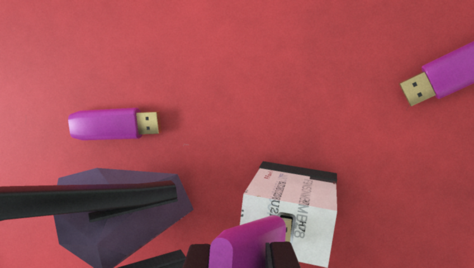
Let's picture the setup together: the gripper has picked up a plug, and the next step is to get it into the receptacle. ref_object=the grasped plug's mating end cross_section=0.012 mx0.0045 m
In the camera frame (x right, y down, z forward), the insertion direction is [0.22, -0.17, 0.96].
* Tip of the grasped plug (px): (285, 233)
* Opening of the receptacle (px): (284, 230)
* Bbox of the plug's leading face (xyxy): [279, 217, 291, 250]
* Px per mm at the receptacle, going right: 2.5
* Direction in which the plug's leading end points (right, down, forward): [0.45, 0.07, 0.89]
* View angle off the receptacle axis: 24°
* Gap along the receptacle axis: 0.5 cm
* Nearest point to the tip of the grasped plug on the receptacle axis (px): (283, 235)
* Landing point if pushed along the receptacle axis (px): (286, 228)
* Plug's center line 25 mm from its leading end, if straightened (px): (277, 264)

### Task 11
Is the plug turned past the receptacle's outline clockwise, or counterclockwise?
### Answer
counterclockwise

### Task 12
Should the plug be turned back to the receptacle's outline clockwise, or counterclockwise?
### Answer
clockwise

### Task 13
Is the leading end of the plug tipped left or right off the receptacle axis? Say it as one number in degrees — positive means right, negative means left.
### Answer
+17

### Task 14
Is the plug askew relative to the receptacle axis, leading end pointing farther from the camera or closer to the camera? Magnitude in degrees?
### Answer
10° farther

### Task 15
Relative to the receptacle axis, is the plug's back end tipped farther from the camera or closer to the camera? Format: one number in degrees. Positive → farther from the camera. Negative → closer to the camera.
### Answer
-10

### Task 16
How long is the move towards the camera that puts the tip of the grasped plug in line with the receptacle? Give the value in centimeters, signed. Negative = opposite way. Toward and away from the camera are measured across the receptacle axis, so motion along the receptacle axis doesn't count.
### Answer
-0.1

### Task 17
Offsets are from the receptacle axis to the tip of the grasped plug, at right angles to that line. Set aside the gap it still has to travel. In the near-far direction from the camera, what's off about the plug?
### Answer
It's too near the camera.
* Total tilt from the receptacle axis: 19°
